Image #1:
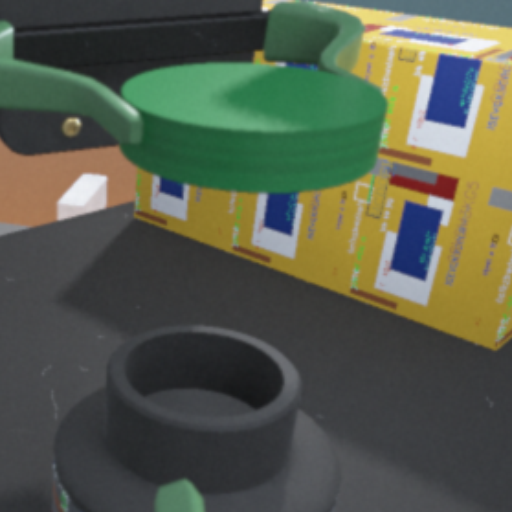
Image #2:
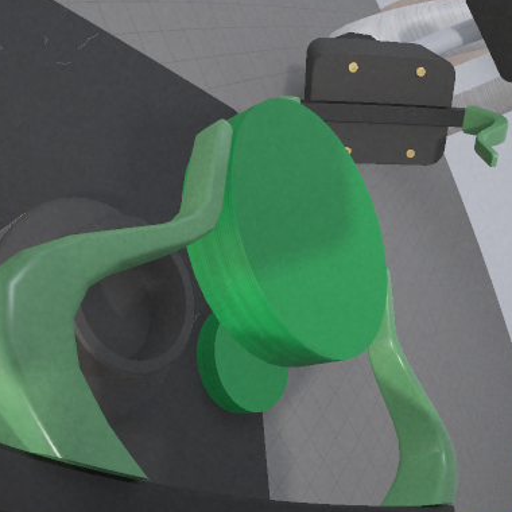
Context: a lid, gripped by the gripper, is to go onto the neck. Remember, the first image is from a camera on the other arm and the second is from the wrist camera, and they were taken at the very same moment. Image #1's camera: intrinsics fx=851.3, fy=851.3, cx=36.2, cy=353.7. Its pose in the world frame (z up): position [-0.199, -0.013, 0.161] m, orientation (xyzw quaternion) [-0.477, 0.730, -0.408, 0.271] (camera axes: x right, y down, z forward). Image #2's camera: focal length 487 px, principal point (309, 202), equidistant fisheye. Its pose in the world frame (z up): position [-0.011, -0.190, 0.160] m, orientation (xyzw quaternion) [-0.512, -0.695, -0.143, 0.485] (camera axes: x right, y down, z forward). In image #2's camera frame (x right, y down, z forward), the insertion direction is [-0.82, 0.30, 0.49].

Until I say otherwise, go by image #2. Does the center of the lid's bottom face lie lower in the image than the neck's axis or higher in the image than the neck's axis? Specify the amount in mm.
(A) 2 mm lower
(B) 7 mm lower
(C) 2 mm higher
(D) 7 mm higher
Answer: C
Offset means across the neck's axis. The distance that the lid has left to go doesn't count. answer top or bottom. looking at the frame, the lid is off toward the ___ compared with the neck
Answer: top
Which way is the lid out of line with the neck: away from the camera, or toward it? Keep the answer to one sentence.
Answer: It is out of line toward the camera.
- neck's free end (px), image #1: (202, 371)
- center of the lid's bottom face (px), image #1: (244, 149)
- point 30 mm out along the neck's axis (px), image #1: (215, 256)
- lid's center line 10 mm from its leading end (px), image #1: (250, 101)
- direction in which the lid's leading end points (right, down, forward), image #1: [0.01, 0.85, 0.52]
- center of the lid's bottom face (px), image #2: (277, 239)
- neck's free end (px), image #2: (136, 293)
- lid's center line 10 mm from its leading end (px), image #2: (317, 226)
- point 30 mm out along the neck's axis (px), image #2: (210, 271)
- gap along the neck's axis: 54 mm
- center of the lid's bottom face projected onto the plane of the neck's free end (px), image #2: (124, 288)
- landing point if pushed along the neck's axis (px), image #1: (217, 367)
